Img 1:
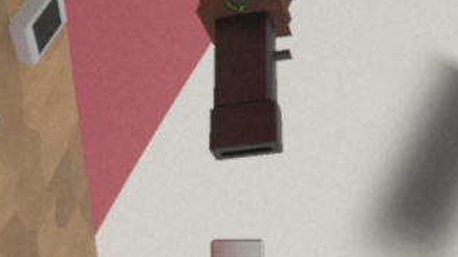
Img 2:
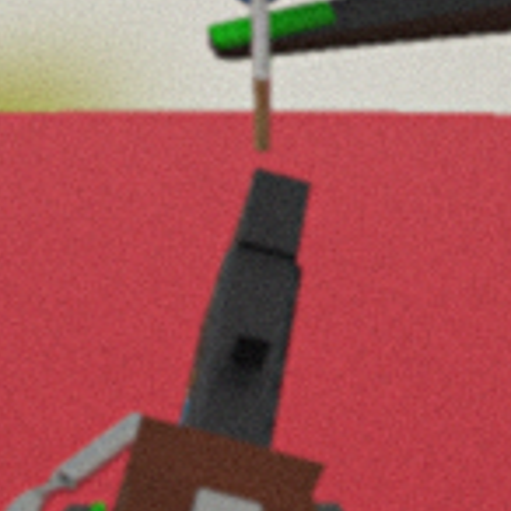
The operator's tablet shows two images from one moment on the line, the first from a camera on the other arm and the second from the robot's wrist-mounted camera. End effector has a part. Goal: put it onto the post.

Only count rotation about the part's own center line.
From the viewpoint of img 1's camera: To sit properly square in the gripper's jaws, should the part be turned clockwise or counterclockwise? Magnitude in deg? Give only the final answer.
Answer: Clockwise, 14°
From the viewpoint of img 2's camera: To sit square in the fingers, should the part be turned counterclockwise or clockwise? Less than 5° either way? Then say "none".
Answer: Counterclockwise
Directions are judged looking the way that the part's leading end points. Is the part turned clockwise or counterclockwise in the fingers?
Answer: Clockwise
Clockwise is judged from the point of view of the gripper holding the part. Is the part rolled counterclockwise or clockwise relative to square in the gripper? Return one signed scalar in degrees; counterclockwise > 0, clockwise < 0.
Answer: -14
